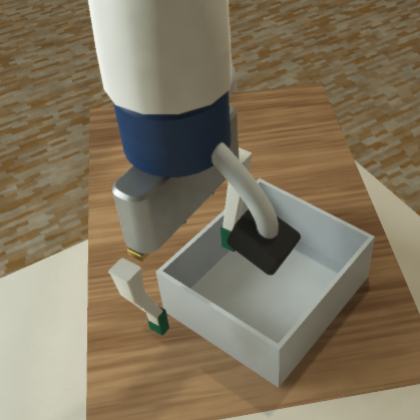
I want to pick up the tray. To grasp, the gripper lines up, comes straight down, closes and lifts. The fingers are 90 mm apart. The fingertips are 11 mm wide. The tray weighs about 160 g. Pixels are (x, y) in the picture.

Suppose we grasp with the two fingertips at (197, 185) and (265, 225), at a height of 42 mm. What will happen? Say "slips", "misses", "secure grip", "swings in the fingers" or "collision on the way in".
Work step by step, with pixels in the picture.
Way in: clear.
The fingers overlap it by 17 mm from their tips.
Width at the pads: 4 mm
Once gripped, the pads press on it head-on.
Weight: about 160 g
Center of mass: (268, 279), 76 mm horizontally from the middle of where it's gripped
The pads can hold that.
Answer: secure grip
